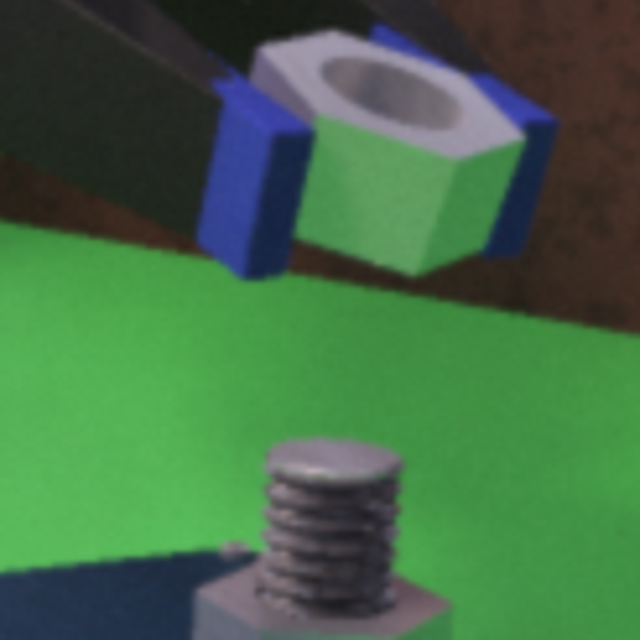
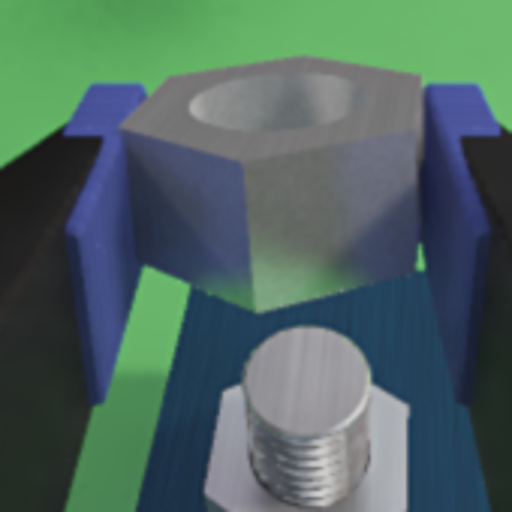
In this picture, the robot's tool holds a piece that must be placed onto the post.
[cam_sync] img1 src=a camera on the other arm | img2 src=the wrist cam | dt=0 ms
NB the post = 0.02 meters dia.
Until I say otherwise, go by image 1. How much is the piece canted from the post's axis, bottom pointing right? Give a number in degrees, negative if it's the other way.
-14
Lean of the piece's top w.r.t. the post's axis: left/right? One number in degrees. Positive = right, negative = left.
14
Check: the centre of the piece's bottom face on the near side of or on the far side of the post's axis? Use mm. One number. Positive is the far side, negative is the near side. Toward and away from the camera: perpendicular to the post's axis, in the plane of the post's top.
1.8
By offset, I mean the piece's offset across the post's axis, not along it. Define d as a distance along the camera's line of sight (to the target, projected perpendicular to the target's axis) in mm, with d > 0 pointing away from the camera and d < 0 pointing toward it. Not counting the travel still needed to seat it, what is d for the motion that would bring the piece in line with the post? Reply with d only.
-1.8
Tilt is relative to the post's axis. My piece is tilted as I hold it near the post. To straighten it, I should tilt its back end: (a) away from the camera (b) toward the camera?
a
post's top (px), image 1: [335, 454]
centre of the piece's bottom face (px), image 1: [354, 207]
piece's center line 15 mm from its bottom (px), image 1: [389, 106]
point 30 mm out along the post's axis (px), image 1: [349, 238]
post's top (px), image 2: [306, 377]
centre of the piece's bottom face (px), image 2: [287, 231]
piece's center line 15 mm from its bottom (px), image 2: [279, 115]
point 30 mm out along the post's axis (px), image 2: [300, 245]
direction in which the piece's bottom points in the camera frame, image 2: [0.06, 0.93, 0.37]
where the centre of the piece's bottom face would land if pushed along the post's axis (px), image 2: [296, 384]
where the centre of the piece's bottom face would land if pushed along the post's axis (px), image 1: [338, 451]
